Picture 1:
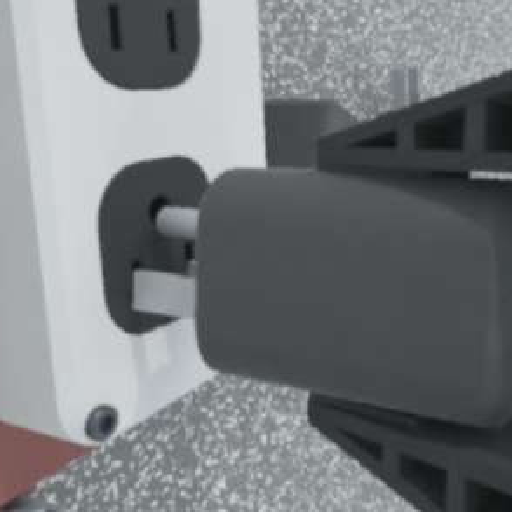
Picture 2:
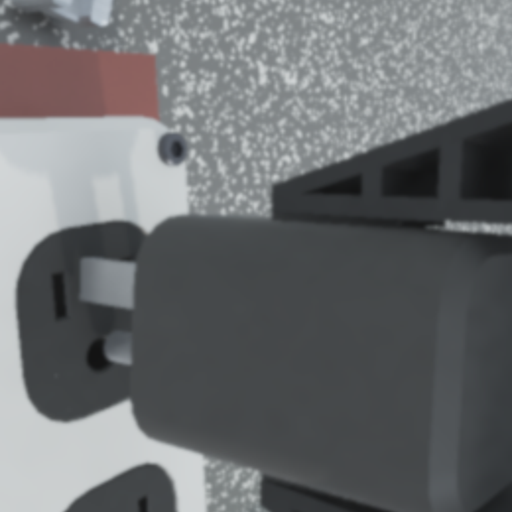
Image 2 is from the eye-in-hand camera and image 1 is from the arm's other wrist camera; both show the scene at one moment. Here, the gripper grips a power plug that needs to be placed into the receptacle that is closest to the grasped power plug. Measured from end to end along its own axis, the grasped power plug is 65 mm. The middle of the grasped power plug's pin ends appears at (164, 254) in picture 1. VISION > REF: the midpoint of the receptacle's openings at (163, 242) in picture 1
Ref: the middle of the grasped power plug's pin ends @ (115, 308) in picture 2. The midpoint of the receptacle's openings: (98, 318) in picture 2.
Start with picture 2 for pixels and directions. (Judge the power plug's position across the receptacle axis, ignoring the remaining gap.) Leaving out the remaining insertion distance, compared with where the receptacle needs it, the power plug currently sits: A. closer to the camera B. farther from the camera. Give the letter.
B
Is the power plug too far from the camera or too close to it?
Too far from the camera, by 1.3 mm.
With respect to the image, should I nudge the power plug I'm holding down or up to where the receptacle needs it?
down
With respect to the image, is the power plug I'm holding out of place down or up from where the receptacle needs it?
up
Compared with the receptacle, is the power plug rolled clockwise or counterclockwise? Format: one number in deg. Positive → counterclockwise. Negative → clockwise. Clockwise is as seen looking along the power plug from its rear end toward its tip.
-8
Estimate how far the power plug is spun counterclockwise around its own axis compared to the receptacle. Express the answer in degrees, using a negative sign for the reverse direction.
-8
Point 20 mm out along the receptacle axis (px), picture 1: (256, 253)
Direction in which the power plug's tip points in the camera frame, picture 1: [-0.91, -0.06, 0.41]
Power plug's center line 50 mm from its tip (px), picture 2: (390, 355)
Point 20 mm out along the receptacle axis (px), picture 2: (191, 336)
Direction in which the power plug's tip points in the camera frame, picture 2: [-0.85, -0.08, 0.52]
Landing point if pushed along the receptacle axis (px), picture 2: (108, 307)
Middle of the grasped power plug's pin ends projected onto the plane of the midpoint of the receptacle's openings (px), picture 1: (156, 253)
